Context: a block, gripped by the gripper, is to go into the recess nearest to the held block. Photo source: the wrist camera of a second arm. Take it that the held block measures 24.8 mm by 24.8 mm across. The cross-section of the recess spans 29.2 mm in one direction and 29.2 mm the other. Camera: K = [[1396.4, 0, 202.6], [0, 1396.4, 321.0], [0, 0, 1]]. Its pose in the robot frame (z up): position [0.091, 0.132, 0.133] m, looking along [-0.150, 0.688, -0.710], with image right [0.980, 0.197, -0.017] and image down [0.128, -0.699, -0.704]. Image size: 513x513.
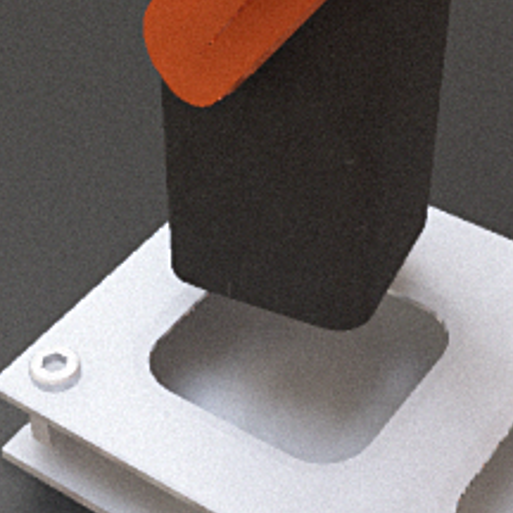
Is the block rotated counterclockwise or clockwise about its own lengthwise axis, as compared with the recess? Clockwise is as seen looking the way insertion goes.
Counterclockwise

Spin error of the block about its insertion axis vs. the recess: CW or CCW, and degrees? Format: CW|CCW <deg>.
CCW 9

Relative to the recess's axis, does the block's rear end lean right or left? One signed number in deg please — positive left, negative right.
1

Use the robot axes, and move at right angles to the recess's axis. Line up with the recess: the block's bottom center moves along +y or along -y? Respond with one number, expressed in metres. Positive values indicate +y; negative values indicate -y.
-0.008

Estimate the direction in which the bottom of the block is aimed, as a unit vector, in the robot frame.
[0.01, -0.01, -1.00]

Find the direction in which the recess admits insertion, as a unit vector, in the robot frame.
[0.00, 0.00, -1.00]

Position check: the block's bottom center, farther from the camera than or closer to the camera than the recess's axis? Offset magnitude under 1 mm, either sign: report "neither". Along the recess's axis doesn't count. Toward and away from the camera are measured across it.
Farther

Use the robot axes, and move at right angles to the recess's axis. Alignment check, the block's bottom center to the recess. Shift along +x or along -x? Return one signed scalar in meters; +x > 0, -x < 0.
0.001

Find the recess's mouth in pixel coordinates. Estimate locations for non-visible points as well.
(299, 341)

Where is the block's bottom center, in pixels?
(300, 244)

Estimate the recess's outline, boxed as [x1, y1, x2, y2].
[126, 227, 468, 477]

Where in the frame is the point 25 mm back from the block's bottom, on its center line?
(305, 67)

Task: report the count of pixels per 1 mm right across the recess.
8.5

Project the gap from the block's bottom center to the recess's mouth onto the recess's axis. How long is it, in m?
0.008 m

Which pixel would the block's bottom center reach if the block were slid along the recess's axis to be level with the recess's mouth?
(298, 291)
